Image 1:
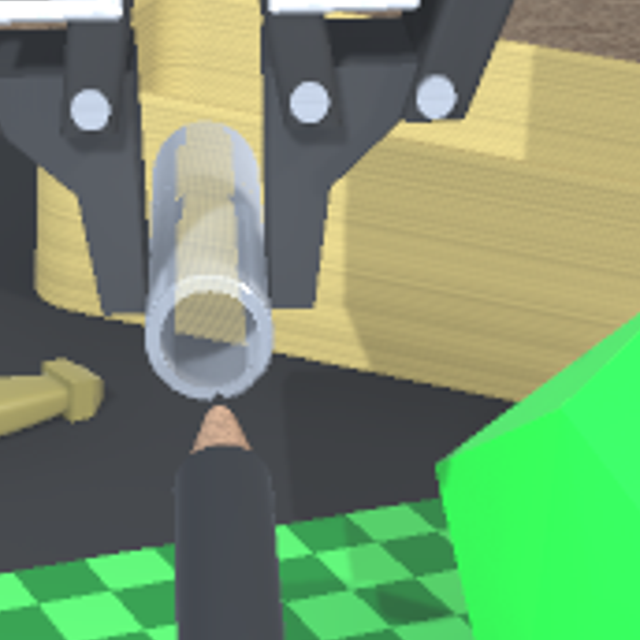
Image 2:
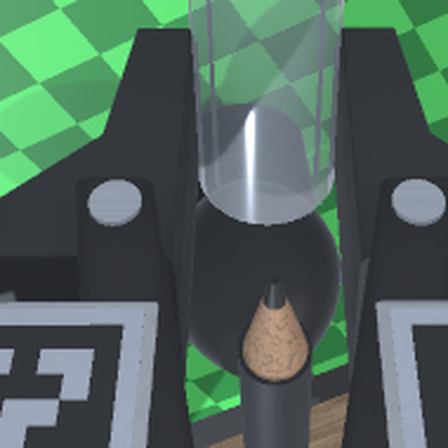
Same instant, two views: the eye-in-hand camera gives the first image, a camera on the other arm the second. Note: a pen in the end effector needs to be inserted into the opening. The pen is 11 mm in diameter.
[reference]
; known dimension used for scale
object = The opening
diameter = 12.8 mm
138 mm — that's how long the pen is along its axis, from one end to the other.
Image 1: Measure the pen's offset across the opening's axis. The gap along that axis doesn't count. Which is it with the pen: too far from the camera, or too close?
Too close to the camera, 1 mm.

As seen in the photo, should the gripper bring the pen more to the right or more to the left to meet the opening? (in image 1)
It should bring it more to the left.

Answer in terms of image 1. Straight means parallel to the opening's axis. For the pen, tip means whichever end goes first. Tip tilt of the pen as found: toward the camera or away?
As found, the tip is tilted 6° toward the camera.

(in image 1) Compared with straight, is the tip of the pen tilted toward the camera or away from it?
The tip is tilted 6° toward the camera.
